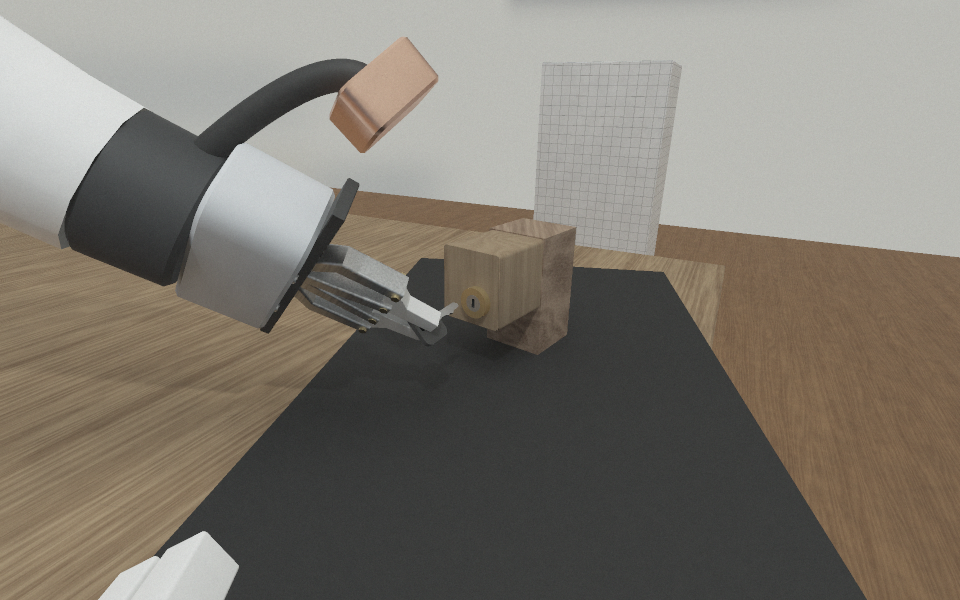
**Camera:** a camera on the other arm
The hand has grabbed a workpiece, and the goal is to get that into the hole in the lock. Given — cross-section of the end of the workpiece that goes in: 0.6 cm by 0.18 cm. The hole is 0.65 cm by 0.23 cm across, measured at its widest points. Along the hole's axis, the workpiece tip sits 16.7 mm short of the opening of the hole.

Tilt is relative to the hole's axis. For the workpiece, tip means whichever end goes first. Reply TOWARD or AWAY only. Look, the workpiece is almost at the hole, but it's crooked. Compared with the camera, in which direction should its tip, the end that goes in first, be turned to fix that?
TOWARD
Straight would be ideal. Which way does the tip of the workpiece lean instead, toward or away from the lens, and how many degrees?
Away from the lens, 8°
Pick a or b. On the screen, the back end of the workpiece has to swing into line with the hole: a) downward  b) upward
b
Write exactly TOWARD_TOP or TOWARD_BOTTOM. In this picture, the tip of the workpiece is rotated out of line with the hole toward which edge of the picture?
TOWARD_TOP
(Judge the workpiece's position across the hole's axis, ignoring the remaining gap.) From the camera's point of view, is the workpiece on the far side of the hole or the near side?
The near side
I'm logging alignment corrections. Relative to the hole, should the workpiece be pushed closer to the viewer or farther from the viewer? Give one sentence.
It should be pushed farther from the viewer.
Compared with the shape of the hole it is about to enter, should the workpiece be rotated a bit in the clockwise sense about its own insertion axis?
Yes
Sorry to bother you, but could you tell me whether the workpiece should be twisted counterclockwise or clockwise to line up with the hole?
Clockwise
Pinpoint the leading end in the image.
[457, 305]
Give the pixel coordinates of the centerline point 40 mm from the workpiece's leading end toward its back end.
[423, 327]
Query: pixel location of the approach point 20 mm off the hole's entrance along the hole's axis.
[454, 312]
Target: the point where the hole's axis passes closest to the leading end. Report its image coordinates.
[457, 310]
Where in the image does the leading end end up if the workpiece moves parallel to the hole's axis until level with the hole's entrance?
[472, 298]
